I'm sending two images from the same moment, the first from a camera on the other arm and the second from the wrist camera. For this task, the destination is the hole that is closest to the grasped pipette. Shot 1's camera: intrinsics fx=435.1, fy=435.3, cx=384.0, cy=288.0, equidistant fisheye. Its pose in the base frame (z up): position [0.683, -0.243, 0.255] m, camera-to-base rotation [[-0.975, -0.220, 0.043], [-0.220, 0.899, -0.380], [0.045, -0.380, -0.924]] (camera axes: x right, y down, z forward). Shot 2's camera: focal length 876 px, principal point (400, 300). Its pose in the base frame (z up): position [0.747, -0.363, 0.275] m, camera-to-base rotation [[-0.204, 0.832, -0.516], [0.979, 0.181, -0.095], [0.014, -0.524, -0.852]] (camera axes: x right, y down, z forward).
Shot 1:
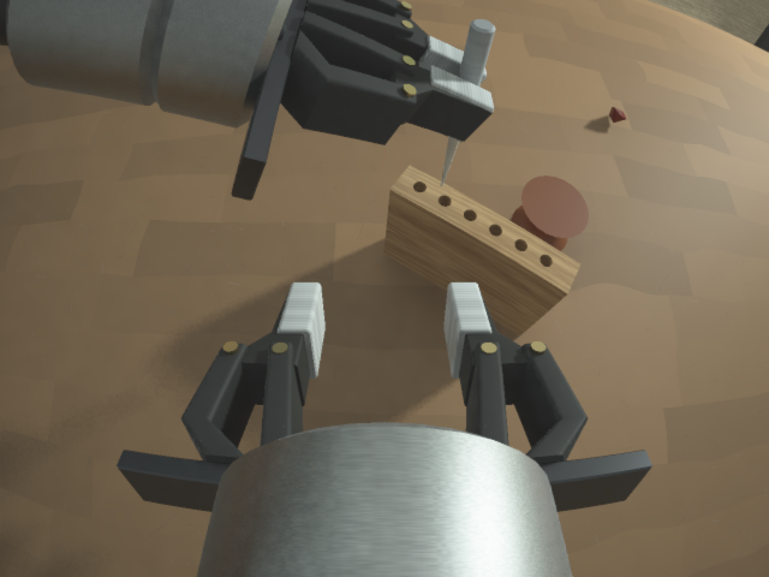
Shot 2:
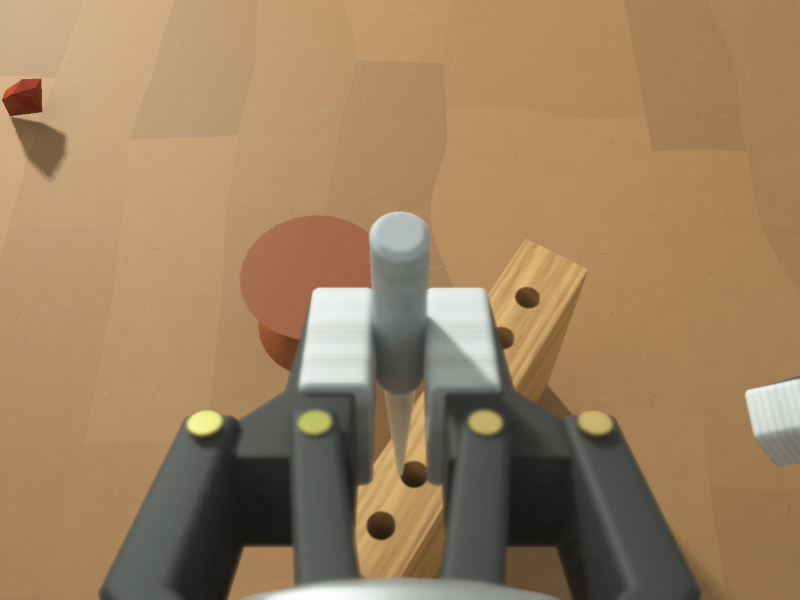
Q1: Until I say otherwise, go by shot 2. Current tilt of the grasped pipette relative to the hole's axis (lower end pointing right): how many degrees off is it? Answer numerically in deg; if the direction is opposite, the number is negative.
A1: 1
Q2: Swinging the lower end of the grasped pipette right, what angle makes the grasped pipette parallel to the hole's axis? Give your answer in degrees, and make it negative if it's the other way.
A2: -1
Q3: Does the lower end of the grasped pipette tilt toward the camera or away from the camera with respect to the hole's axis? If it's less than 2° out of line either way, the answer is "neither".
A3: neither
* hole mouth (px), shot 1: (444, 200)
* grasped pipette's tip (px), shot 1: (441, 185)
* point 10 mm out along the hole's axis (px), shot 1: (448, 189)
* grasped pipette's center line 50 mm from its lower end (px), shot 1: (460, 114)
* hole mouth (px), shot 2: (414, 474)
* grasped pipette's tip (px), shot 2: (400, 473)
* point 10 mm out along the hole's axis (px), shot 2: (415, 459)
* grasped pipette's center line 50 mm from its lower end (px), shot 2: (400, 375)
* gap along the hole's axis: 8.1 mm
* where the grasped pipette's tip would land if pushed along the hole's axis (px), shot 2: (399, 485)
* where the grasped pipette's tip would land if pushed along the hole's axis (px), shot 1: (439, 194)
